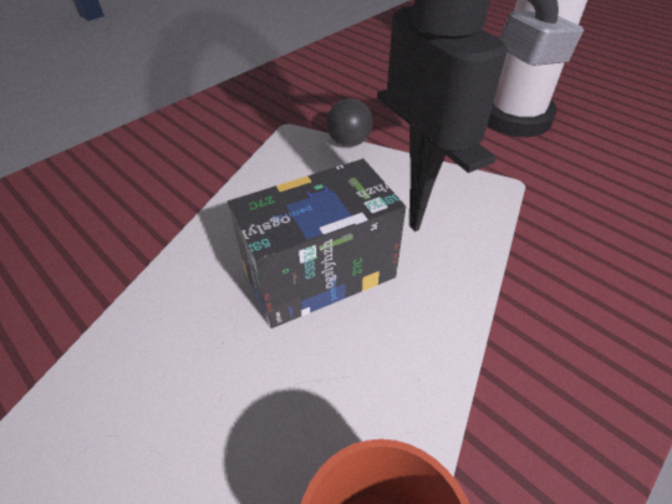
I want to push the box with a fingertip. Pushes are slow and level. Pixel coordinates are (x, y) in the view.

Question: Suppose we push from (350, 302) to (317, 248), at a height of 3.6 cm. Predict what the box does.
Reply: It slides along with almost no turn.
